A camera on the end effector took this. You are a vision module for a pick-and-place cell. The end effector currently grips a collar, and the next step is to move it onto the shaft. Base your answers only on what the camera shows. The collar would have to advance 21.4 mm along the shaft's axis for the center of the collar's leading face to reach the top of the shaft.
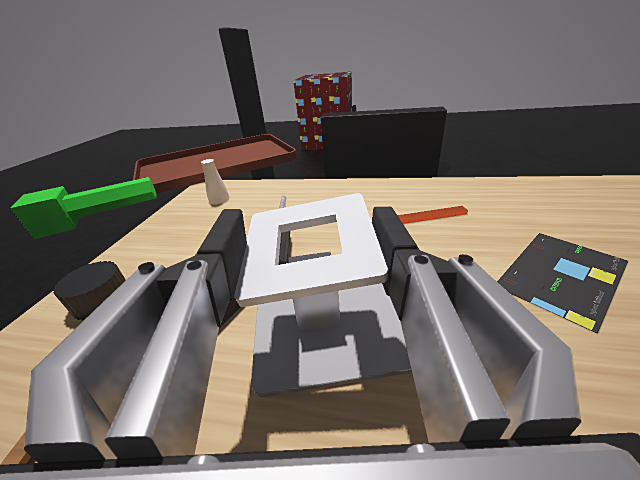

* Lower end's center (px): (309, 245)
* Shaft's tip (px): (311, 267)
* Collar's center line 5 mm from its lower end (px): (307, 238)
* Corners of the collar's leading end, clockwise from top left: (255, 221), (362, 200), (389, 282), (237, 308)
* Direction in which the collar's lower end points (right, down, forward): [0.19, 0.76, 0.63]
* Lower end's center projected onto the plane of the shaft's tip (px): (313, 278)
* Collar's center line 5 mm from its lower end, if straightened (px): (308, 237)

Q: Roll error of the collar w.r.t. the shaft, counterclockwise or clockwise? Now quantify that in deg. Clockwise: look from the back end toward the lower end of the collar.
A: Clockwise, 4°

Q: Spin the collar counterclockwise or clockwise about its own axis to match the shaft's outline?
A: Counterclockwise

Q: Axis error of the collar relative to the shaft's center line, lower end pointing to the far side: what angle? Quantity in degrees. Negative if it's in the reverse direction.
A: 5

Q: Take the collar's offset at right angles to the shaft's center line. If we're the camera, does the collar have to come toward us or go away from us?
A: away from us

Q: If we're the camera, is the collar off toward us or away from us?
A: toward us

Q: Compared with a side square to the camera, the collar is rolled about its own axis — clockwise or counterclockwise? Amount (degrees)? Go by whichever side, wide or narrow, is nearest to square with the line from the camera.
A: Clockwise, 8°

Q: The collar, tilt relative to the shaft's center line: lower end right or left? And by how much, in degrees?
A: Right, 7°

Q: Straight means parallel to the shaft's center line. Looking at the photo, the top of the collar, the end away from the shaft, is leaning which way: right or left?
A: left
